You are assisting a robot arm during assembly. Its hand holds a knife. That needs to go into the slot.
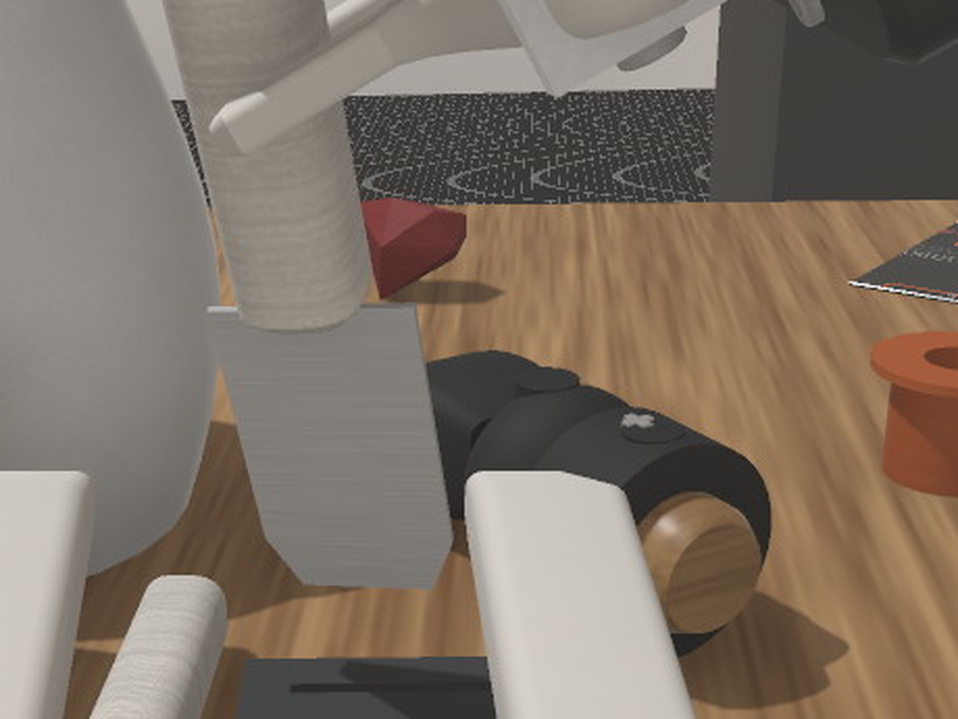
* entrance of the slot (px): x=388, y=687
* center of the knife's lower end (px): x=367, y=585
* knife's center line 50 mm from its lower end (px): x=295, y=243
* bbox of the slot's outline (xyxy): [289, 682, 488, 692]
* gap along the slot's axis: 11 mm
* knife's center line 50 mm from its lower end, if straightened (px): x=356, y=196
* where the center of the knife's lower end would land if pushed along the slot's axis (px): x=370, y=662
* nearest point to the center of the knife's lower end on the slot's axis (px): x=386, y=609

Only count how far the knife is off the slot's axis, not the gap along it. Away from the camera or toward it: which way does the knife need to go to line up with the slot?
toward

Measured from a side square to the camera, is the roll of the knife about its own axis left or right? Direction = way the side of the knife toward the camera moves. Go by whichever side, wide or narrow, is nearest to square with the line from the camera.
left

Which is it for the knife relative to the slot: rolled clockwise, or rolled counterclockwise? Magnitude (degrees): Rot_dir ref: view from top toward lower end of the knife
clockwise, 13 degrees

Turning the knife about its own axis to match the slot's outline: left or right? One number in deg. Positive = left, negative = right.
-13

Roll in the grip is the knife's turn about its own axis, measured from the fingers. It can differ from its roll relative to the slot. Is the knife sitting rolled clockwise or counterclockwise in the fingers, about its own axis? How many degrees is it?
clockwise, 14 degrees

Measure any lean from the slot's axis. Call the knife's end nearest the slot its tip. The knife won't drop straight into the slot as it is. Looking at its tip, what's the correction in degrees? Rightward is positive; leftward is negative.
-8°

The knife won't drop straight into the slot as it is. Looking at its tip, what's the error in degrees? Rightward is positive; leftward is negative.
+8°

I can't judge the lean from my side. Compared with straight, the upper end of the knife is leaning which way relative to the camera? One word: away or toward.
toward
